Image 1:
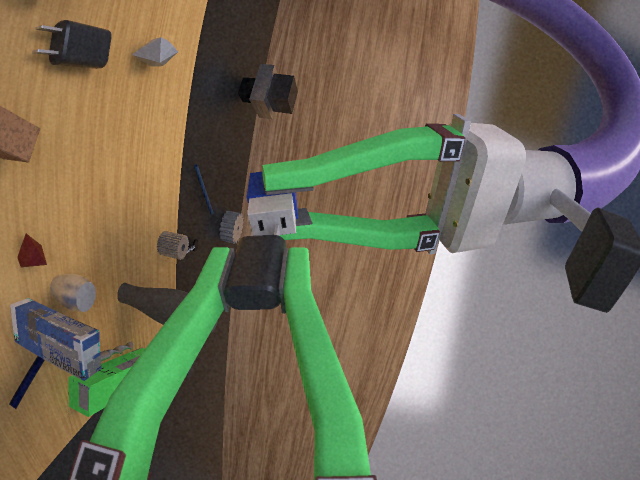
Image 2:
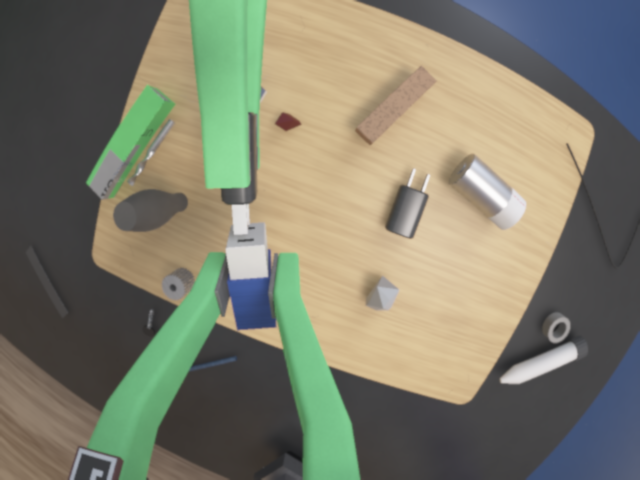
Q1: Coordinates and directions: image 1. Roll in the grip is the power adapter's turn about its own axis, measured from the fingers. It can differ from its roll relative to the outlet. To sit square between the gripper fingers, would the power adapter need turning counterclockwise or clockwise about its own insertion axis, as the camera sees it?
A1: Clockwise

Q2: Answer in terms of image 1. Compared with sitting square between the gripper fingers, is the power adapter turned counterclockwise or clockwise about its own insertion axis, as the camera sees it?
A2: Counterclockwise

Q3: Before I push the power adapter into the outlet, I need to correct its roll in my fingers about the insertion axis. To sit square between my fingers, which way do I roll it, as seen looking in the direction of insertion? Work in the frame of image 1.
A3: Clockwise

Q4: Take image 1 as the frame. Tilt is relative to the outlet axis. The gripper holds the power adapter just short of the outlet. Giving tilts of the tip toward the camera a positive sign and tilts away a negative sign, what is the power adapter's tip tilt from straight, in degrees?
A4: -1.5°

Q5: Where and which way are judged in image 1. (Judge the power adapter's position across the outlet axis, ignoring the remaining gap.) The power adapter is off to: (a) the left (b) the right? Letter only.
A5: a

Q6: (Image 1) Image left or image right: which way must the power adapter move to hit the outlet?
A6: Image right

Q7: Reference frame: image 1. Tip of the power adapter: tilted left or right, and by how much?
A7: Right by 5.9°

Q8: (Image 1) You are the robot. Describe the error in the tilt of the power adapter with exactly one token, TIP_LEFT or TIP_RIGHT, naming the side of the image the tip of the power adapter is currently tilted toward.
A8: TIP_RIGHT

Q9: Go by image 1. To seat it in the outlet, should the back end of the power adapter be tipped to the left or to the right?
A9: right

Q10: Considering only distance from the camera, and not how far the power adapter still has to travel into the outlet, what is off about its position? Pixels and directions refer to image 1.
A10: It is too far from the camera
